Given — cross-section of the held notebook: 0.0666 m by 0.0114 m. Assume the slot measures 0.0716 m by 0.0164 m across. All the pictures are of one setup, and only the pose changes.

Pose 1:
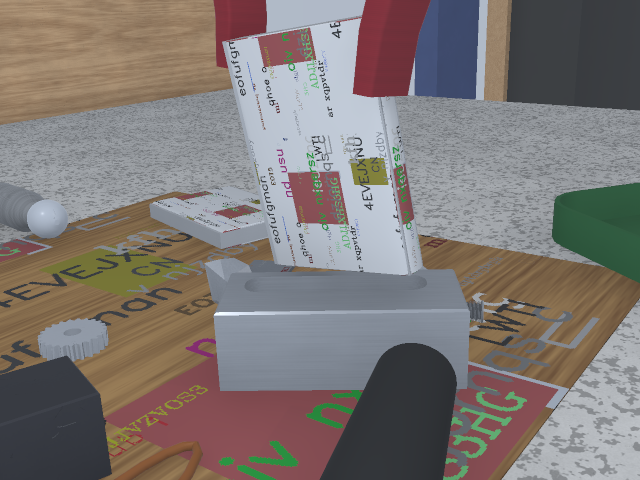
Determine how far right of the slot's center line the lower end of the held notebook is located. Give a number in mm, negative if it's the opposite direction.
4.2
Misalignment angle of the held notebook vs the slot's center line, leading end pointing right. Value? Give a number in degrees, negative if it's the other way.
10
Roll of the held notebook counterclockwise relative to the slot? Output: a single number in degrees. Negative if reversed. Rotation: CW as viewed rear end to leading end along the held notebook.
-35
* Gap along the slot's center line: 7.0 mm

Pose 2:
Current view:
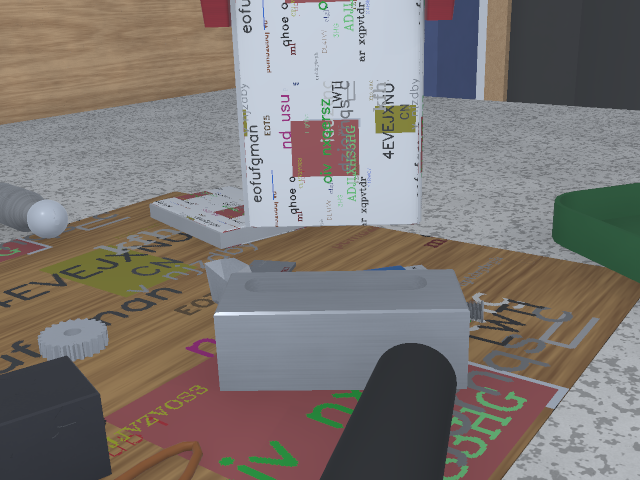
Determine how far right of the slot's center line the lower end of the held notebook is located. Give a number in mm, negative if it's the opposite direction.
0.0
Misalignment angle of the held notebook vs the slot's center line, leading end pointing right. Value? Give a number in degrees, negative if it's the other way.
0
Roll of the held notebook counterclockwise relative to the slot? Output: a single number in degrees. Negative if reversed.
0
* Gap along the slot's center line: 25.2 mm

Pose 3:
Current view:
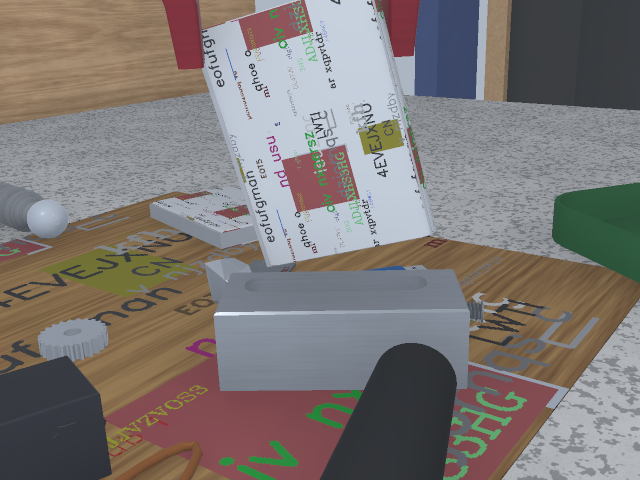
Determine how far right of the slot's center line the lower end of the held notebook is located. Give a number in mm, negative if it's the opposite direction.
6.3
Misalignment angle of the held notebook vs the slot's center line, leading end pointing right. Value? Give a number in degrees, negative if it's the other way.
14
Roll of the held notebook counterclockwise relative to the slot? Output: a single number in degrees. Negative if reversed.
-11
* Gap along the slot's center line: 16.2 mm

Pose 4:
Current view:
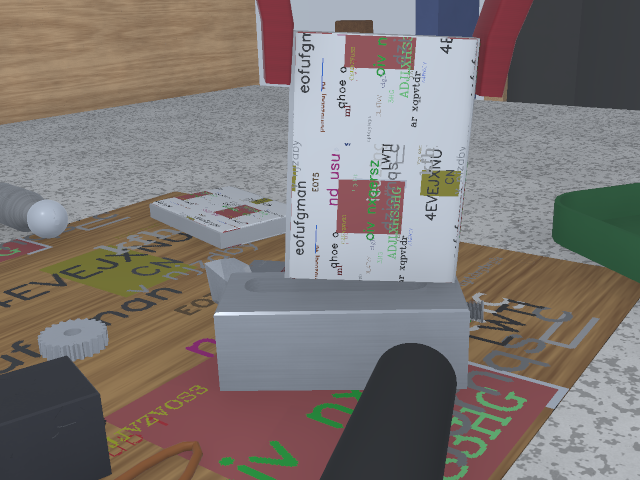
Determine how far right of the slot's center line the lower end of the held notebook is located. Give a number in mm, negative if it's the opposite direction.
13.7
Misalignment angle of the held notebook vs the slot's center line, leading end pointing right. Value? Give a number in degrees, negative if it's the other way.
-4
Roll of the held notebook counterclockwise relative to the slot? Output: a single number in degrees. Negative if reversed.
3
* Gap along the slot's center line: 2.7 mm

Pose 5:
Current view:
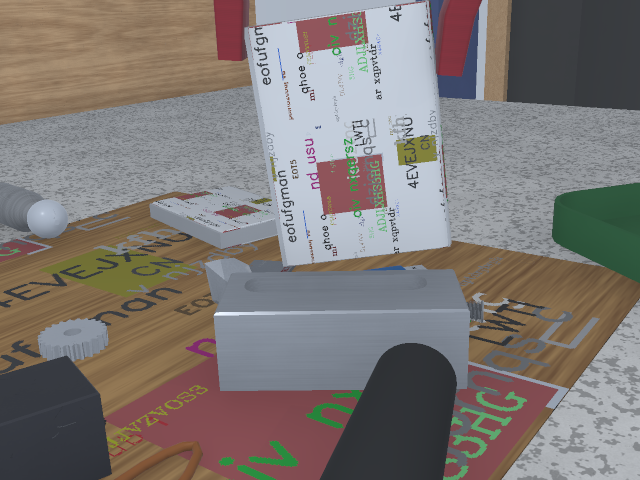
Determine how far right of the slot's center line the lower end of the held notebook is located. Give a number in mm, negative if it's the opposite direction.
12.7
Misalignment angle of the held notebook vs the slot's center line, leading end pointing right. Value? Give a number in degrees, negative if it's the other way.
6
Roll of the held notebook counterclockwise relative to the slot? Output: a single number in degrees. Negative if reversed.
0
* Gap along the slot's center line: 10.3 mm

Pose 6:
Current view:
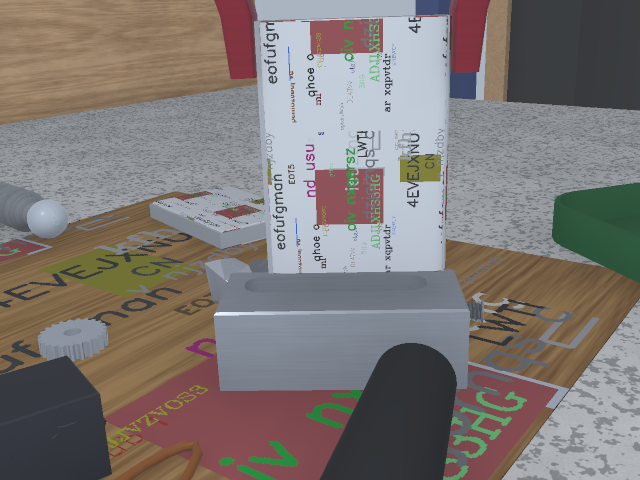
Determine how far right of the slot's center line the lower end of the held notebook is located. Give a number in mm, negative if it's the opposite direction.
8.5
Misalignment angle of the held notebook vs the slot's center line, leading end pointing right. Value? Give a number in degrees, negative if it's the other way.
0
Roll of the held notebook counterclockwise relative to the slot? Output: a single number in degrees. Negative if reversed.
0
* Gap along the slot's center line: 8.6 mm

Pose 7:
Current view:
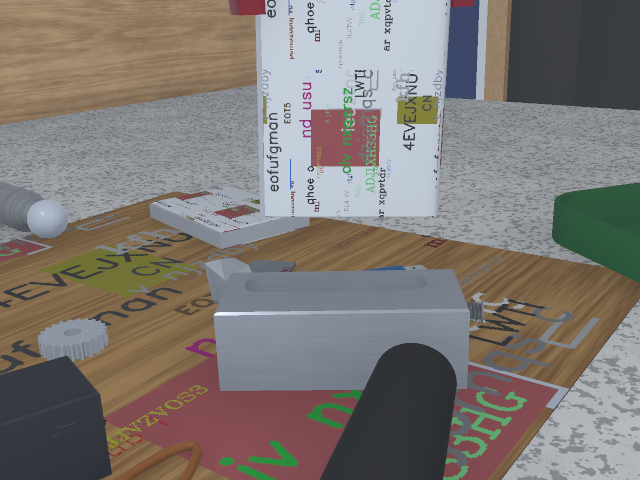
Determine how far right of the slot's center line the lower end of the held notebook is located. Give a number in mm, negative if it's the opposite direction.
6.0
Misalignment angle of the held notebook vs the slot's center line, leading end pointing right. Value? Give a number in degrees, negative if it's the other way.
-2
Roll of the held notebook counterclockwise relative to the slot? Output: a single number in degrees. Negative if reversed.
3
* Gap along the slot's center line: 29.2 mm

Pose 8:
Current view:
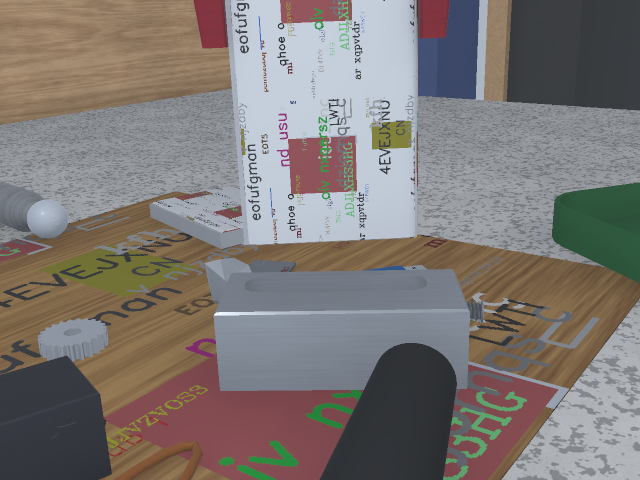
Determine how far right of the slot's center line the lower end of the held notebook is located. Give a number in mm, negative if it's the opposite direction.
-1.0
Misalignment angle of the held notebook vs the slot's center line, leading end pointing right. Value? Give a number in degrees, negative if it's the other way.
1
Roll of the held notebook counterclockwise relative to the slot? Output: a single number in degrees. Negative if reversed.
3
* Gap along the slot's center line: 18.8 mm
